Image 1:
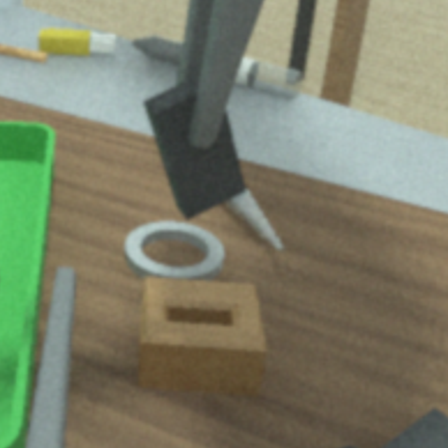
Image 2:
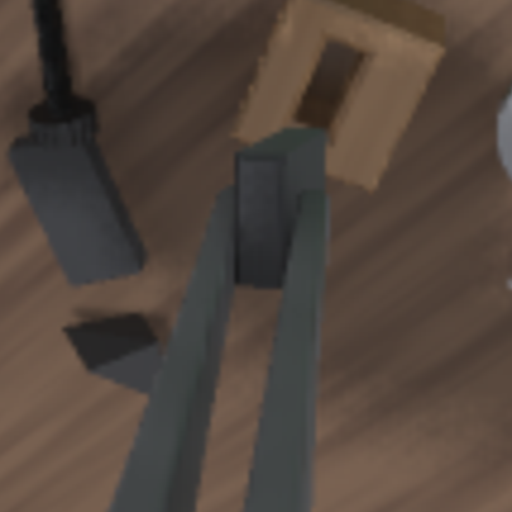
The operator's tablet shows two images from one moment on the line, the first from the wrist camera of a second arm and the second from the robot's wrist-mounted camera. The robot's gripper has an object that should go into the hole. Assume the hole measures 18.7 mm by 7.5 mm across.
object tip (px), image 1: [211, 201]
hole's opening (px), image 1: [200, 312]
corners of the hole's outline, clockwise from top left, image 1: [168, 301], [232, 306], [234, 323], [168, 318]
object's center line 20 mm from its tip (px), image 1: [195, 143]
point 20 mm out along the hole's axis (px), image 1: [208, 253]
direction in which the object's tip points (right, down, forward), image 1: [0.26, 0.78, 0.57]
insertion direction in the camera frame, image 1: [-0.06, 0.91, 0.42]
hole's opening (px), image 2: [327, 90]
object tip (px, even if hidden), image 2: [305, 183]
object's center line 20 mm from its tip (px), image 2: [281, 203]
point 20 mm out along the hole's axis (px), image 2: [316, 139]
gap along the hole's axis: 37 mm
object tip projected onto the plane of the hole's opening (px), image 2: [326, 86]
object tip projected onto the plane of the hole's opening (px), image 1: [198, 313]

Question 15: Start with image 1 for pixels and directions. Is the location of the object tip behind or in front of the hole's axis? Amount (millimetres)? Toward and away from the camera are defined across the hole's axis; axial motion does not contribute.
1 mm in front

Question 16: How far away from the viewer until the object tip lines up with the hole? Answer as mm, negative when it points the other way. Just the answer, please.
1

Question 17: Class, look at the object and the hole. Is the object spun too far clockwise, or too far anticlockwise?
anticlockwise

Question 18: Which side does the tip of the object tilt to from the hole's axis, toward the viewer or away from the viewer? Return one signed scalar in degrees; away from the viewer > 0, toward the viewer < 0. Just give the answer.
14

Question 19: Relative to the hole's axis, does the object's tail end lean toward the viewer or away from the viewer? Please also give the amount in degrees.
14° toward

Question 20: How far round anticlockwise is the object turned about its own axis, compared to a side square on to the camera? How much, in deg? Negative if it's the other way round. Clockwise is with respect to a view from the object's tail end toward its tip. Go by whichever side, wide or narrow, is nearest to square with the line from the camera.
16

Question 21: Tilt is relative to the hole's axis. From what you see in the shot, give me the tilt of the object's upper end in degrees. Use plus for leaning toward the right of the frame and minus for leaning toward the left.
-17°

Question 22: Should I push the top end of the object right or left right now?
Right

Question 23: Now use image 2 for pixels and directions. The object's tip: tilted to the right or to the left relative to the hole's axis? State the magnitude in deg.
8° right
